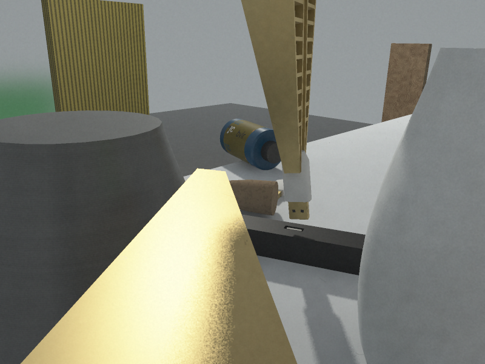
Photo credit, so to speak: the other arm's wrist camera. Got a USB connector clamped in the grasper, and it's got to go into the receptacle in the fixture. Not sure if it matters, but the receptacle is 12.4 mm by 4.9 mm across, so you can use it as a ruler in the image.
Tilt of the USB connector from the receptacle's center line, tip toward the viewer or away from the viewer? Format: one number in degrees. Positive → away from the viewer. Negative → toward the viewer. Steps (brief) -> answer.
If it were straight, the USB connector would be seen about 67° from end-on
It's seen about 69° from end-on
Its top leans 69 - 67 = 2° away from the viewer, so its tip points toward the viewer
Final answer: -2
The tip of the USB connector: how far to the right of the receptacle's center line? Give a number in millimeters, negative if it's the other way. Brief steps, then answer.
Tip at [299, 218], receptacle at [293, 228]
Gap along the axis ≈ 7.7 mm
Pushed straight in, it lands at [298, 229]
Its miss has a component of 4.9 px to the right
Scale that way ≈ 1.59 px/mm
Offset = 4.9 / 1.59 = 3.1 mm
Final answer: 3.1
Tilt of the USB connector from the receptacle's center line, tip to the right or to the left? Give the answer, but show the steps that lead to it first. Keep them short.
Tip at [299, 218]
20 mm back along its center line: [297, 187]
If it were straight, that would be at [301, 188]
The difference has a component of 4.2 px to the left
At about 1.64 px/mm, that's 4.2 / 1.64 = 2.6 mm
Its top leans asin(2.6 / 20) = 7° that way, so its tip points to the right
Final answer: right
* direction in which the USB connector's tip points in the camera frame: [0.11, 0.96, 0.27]
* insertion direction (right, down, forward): [-0.02, 0.95, 0.32]
